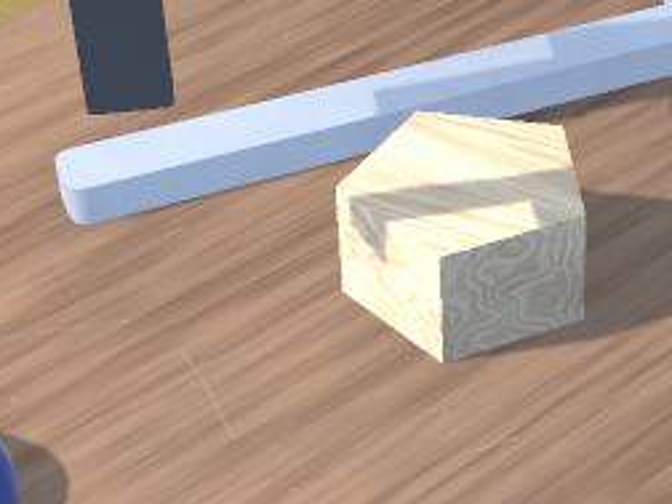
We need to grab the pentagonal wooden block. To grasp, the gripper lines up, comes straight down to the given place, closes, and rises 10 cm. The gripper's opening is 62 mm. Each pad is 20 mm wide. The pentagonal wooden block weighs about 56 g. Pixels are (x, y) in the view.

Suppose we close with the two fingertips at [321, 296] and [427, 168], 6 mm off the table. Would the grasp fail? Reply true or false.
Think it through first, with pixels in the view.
Way in: clear.
The fingers overlap it by 28 mm from their tips.
Width at the pads: 44 mm
Once gripped, the pads press on it about 20° from head-on.
Weight: about 56 g
Center of mass: [469, 229], 26 mm horizontally from the middle of where it's gripped
The pads can hold that.
Answer: false
